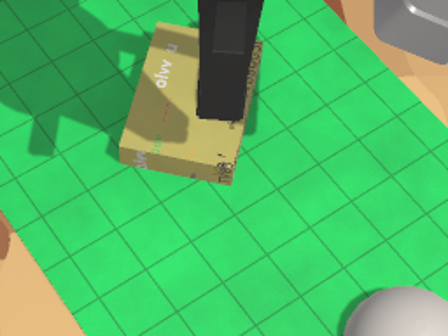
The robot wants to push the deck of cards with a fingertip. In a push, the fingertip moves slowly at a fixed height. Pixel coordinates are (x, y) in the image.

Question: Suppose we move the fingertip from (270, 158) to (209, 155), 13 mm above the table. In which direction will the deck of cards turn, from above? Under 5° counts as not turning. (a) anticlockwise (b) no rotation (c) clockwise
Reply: c
